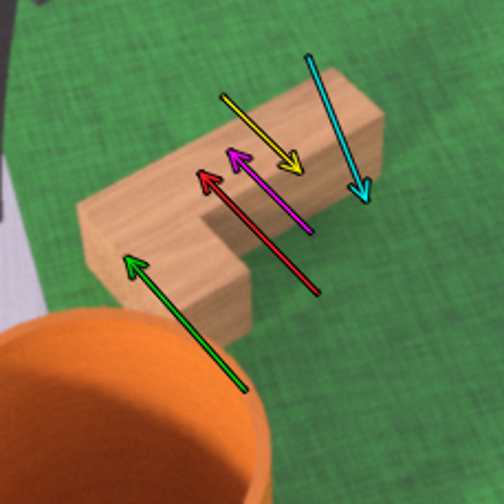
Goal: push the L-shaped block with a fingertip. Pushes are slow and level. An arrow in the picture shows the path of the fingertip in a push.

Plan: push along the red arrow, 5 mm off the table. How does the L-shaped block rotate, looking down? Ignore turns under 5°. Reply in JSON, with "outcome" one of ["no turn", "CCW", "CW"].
{"outcome": "CCW"}
